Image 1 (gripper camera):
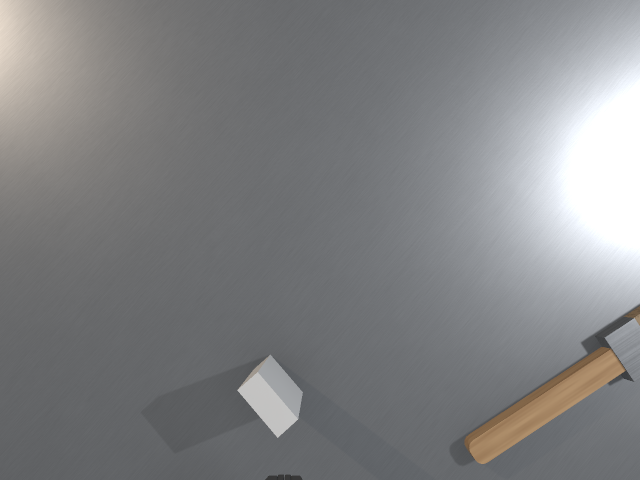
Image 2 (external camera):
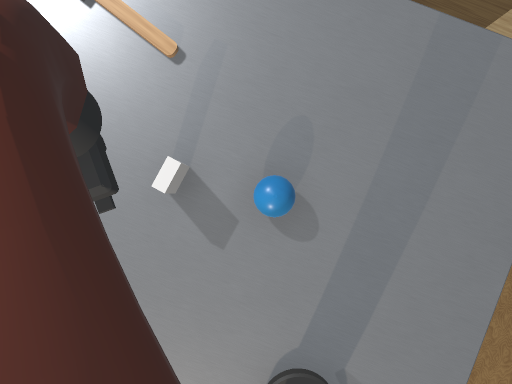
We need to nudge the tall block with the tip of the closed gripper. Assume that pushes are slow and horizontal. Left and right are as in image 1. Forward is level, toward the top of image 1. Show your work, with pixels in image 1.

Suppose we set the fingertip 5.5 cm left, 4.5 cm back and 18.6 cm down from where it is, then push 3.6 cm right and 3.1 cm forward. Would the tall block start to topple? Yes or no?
Center of mass: (273, 391)
Path: (218, 442) to (275, 391)
The push is 4.7 cm up, and the edge of the base is 0.8 cm past the center of mass.
Tipping takes table friction over about 0.2, and most tables have more.
Answer: Yes
